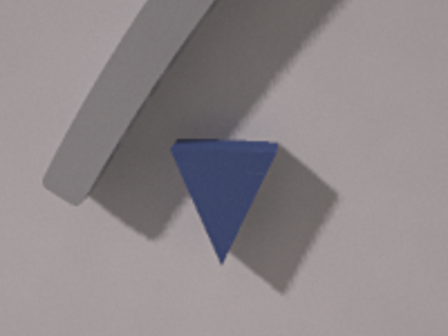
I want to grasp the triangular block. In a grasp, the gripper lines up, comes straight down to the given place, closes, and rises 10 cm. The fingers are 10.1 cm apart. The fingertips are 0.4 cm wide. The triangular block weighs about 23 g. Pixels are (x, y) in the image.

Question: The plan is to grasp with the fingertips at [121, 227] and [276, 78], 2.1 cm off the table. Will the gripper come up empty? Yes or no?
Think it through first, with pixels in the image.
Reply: Way in: clear.
Between the pads: nothing. They close 0.3 cm short of it.
Answer: Yes
